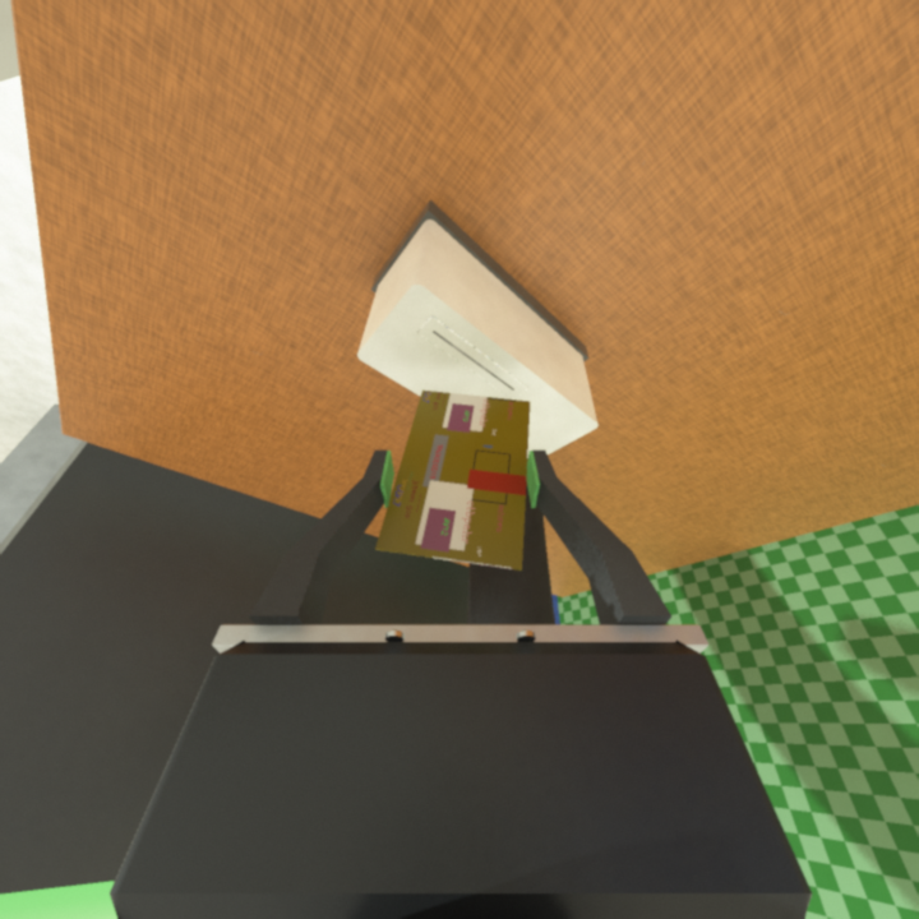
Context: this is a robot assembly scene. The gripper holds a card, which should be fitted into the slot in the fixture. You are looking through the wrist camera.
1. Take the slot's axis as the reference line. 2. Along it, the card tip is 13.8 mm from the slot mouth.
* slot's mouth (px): (476, 362)
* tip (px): (475, 395)
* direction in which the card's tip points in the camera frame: [0.15, -0.79, 0.59]
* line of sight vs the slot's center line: 39.9 degrees
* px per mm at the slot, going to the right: 2.0
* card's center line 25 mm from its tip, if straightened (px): (475, 434)
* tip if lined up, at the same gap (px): (476, 381)
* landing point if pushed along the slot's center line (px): (476, 377)
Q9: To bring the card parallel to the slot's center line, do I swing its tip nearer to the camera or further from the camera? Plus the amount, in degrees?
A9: nearer, 1.1 degrees
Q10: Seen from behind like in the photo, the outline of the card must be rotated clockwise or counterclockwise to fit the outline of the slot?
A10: clockwise
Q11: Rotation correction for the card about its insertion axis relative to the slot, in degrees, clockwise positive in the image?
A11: +40.6
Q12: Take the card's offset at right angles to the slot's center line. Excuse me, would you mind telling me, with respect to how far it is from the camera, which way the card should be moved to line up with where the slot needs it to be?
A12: Nearer the camera
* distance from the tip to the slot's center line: 9.3 mm
